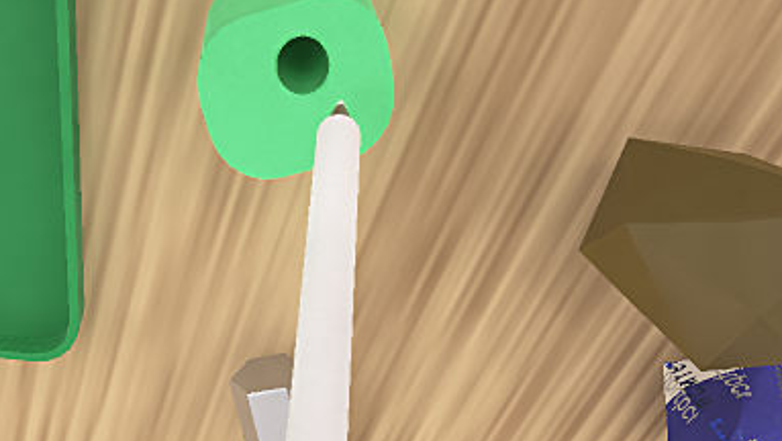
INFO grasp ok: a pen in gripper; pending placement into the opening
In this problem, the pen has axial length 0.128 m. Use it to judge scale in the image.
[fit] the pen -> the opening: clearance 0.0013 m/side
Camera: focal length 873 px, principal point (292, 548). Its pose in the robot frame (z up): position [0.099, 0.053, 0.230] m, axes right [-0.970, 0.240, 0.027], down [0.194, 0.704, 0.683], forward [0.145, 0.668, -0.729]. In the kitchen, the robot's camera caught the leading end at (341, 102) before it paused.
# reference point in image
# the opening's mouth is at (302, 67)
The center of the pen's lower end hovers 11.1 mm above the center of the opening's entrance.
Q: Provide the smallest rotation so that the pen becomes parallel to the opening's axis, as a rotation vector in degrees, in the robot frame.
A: [8, -8, 0]

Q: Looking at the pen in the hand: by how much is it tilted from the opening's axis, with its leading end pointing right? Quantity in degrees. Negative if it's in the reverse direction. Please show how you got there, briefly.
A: Leading end at (341, 102)
50 mm back along its center line: (329, 260)
If it were straight, that would be at (364, 207)
The difference has a component of 43.1 px left
At about 6.65 px/mm, that's 43.1 / 6.65 = 6.5 mm
Its back end leans asin(6.5 / 50) = 7° that way, so its leading end points right
=> 7

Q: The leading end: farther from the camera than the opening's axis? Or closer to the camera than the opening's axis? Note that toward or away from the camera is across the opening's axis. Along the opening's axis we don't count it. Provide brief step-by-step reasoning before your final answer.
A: Leading end at (341, 102), opening at (302, 67)
Gap along the axis ≈ 11.1 mm
Pushed straight in, it lands at (337, 84)
Its miss has a component of 25.5 px farther from the camera
Scale that way ≈ 5.52 px/mm
Offset = 25.5 / 5.52 = 4.6 mm
=> Farther

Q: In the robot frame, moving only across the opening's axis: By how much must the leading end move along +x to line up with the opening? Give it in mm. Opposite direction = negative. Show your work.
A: Move right ≈ -6.0 mm, along [-1.00, 0.03, 0.00]
Move farther from the camera ≈ -4.6 mm, along [0.03, 1.00, 0.00]
x: -6.0 × -1.0 + -4.6 × 0.03 = 5.9 mm
=> 5.9

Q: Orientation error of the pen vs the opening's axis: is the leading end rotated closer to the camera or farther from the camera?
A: Closer

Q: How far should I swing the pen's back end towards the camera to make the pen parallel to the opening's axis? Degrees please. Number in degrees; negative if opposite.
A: 9

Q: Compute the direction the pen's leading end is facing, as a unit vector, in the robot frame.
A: [-0.13, -0.14, -0.98]

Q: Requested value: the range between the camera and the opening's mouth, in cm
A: 19.6 cm

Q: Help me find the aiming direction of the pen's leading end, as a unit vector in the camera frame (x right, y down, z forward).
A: [0.07, -0.80, 0.60]
